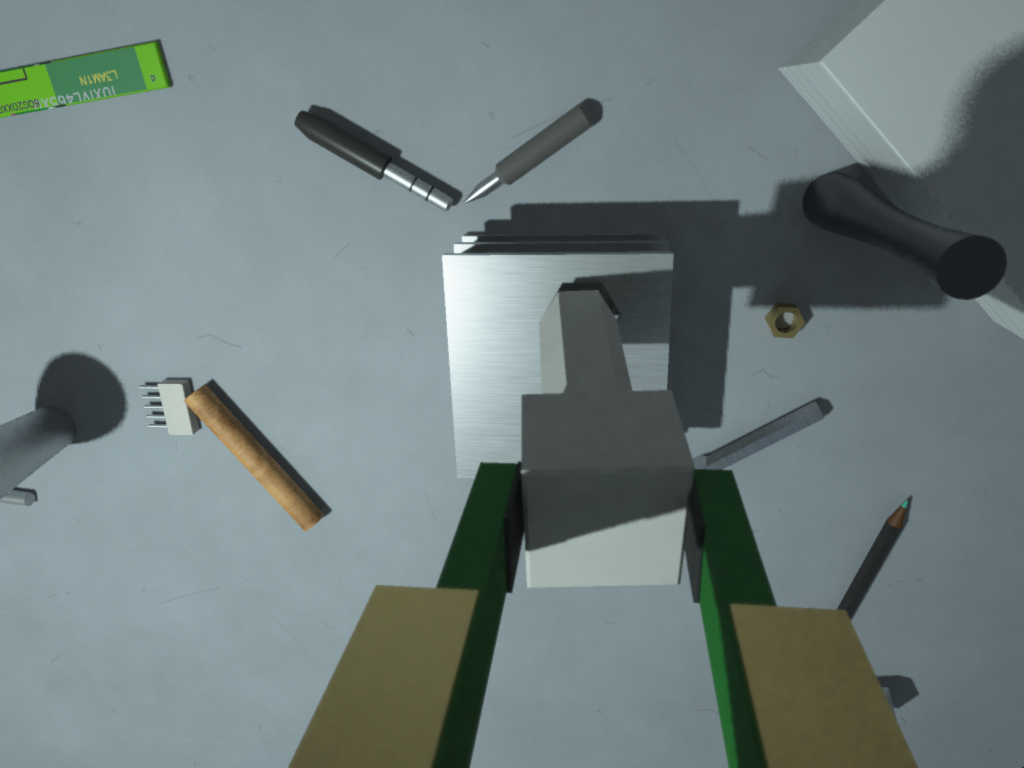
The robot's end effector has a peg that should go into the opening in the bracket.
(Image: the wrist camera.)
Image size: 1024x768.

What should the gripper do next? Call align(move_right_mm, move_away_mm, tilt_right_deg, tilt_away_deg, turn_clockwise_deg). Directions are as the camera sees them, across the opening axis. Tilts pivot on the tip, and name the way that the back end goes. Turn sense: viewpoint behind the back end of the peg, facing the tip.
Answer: align(1.3, -0.4, -7, -11, 0)
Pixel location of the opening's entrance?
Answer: x=582, y=315
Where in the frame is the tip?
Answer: x=577, y=321
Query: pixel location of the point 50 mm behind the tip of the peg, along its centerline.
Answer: x=588, y=400
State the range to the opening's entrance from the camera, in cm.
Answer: 27.1 cm
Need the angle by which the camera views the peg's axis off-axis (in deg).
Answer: 28.8°
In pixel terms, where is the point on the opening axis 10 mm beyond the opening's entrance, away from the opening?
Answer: x=581, y=323
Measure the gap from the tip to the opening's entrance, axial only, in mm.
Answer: 7 mm
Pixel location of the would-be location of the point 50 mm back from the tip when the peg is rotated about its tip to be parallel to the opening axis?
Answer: x=570, y=369
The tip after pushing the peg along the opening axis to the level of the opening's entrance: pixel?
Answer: x=578, y=315
